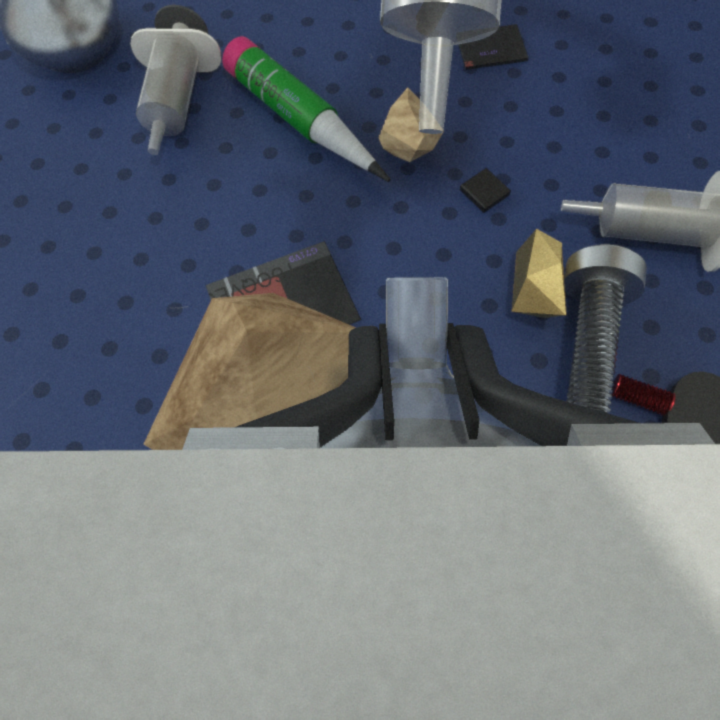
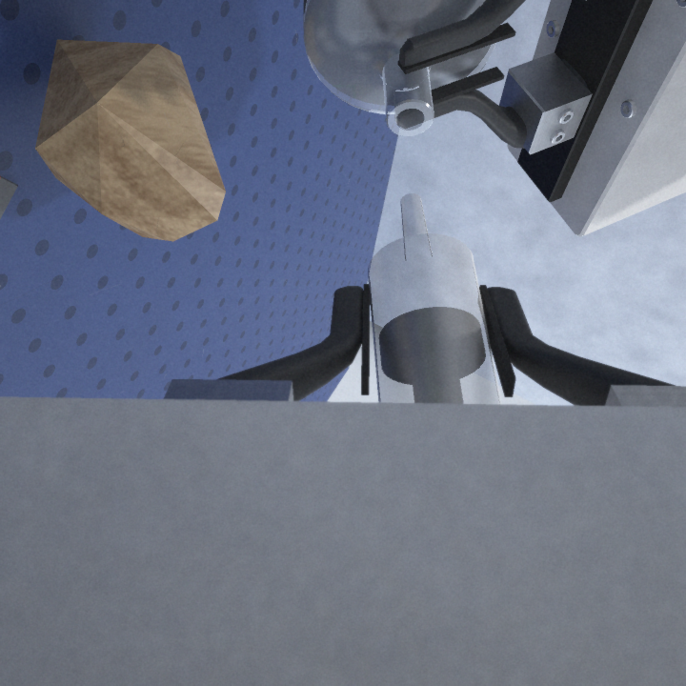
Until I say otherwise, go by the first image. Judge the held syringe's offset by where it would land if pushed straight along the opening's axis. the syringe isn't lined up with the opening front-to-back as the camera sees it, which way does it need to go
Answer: forward, toward the camera
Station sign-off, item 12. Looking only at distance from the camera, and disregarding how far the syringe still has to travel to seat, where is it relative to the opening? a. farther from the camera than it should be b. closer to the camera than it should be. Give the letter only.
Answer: a
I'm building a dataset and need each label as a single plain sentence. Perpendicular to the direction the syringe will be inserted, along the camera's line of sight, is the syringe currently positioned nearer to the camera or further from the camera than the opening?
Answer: It is positioned further from the camera.
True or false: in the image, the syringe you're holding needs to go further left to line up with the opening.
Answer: True
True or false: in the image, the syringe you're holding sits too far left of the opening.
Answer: False
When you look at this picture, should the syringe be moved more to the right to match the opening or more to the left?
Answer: left
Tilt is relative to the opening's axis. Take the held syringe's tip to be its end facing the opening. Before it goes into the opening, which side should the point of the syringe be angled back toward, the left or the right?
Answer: It should be angled back toward the right.
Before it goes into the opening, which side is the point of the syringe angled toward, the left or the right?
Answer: It's angled toward the left.
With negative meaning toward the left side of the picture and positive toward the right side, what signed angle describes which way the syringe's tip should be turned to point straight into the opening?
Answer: +4°
